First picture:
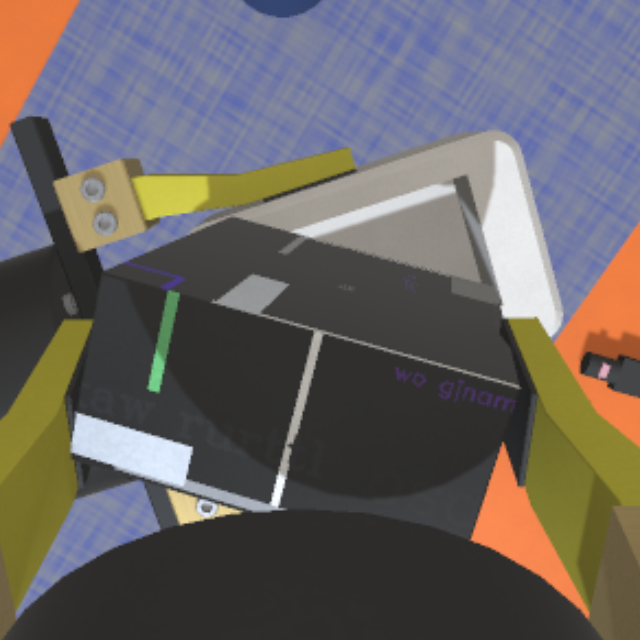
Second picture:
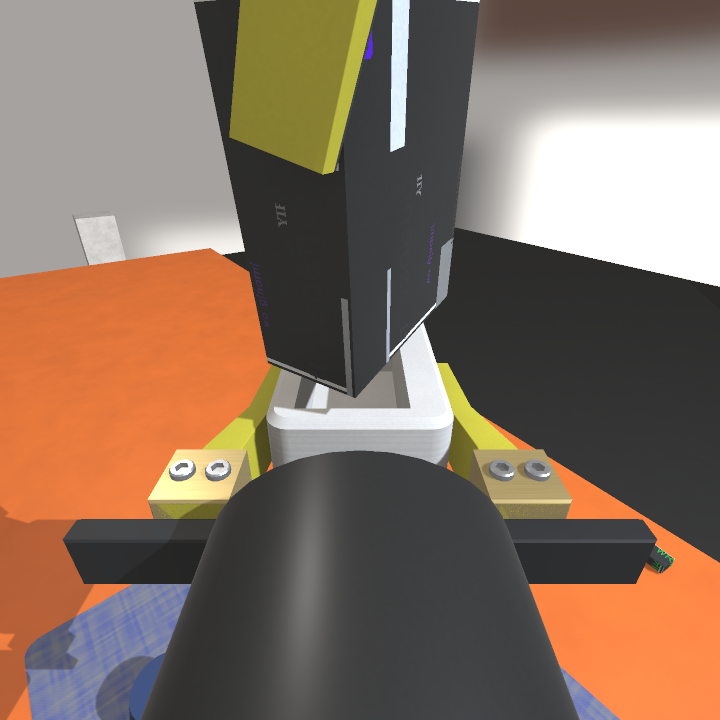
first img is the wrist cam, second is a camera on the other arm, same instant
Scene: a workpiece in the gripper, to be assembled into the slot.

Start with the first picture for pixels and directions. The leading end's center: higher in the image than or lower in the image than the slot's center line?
Lower

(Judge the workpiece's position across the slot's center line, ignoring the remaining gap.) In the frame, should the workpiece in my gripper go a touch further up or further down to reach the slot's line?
up

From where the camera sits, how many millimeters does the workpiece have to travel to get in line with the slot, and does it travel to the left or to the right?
3.0 mm, to the right

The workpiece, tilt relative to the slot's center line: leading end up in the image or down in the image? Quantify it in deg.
Up, 1°

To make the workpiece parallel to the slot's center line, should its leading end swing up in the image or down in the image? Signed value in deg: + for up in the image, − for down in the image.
-1

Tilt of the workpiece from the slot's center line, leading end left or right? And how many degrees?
Right, 9°

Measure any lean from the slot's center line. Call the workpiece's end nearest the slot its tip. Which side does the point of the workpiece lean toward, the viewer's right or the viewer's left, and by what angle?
The viewer's right, 9°

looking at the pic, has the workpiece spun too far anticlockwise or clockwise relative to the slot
clockwise

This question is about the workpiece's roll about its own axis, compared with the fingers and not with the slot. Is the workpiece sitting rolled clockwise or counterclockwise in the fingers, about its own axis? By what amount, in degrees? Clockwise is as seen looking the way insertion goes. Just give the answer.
Clockwise, 14°

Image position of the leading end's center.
(345, 313)

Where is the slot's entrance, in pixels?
(356, 281)

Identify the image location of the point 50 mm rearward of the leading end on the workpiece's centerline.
(310, 374)

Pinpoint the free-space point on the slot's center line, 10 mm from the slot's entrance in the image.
(359, 288)

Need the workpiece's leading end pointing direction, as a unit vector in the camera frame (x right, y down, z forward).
[0.18, -0.24, 0.96]

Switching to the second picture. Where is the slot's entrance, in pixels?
(353, 354)

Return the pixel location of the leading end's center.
(366, 326)

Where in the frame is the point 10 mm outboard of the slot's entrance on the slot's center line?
(353, 326)

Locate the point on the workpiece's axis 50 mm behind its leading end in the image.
(362, 146)

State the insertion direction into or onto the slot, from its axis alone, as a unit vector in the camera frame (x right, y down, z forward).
[0.00, 0.88, 0.48]

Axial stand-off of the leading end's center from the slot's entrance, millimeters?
11.9 mm

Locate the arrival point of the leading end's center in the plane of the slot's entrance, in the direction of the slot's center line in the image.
(366, 361)

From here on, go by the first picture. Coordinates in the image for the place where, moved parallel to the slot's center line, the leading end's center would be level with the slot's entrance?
(343, 304)
